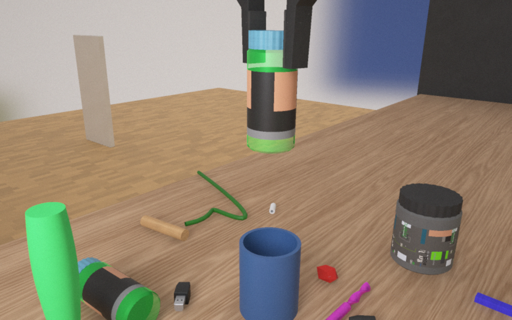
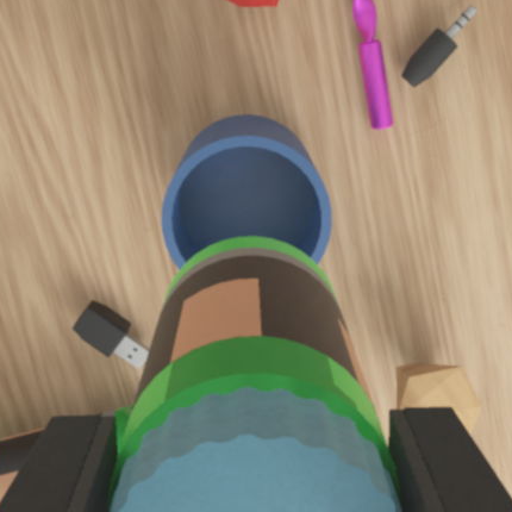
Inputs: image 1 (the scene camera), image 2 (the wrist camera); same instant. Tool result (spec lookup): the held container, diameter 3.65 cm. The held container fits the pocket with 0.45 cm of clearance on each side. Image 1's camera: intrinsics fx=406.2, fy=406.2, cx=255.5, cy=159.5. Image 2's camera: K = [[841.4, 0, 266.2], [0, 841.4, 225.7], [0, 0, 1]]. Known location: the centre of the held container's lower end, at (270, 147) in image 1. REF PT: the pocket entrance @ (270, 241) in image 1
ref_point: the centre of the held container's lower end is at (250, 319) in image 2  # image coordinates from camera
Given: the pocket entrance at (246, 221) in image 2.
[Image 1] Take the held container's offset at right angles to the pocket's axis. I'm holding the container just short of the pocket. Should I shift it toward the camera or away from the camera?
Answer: I should shift it away from the camera.

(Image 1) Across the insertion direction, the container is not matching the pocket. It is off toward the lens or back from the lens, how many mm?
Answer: Toward the lens, 2 mm.

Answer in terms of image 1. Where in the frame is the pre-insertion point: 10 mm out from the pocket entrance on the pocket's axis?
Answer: (270, 231)

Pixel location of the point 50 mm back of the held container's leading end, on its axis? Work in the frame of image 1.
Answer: (272, 81)

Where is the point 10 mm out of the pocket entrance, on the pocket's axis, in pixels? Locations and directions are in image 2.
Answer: (246, 228)

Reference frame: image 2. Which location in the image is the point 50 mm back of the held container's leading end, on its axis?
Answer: (253, 431)

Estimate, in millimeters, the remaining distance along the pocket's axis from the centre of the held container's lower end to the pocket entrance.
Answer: 83 mm

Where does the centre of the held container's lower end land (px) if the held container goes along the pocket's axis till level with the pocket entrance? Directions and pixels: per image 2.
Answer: (249, 227)

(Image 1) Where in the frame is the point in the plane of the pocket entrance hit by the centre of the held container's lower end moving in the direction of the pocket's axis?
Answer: (268, 242)
